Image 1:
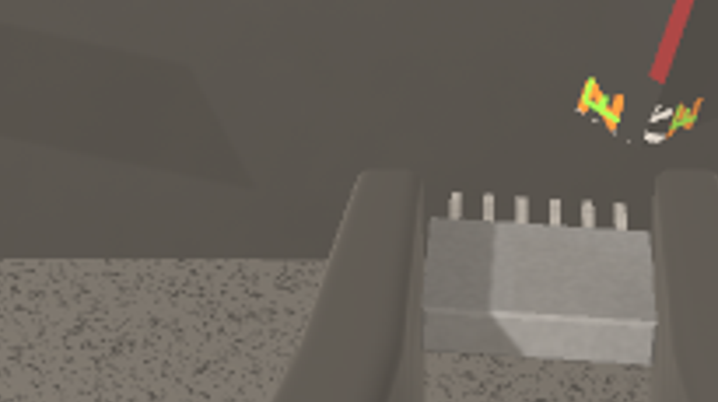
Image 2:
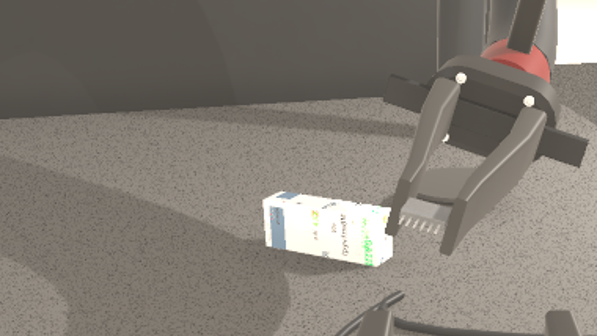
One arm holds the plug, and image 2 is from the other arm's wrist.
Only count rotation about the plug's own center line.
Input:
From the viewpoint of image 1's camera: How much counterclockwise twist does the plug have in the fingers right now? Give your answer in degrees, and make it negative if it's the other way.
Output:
-4
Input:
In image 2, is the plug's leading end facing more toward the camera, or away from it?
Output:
toward
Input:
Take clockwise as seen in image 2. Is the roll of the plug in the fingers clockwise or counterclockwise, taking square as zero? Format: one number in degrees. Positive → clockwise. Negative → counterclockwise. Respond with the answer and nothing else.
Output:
-4
